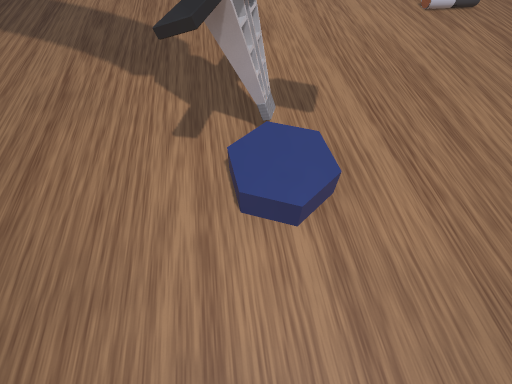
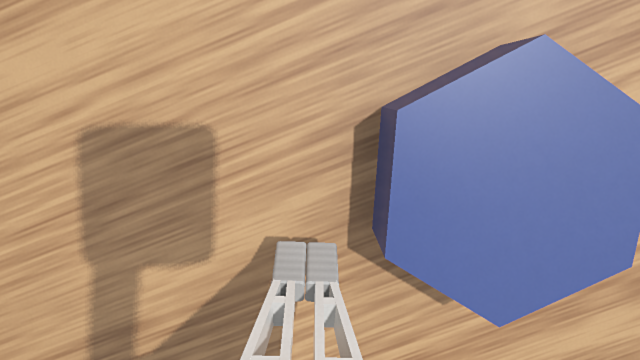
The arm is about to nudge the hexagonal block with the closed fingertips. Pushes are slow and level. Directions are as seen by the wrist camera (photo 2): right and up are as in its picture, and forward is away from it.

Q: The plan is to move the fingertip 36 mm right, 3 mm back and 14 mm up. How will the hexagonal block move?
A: It slides along with almost no turn.
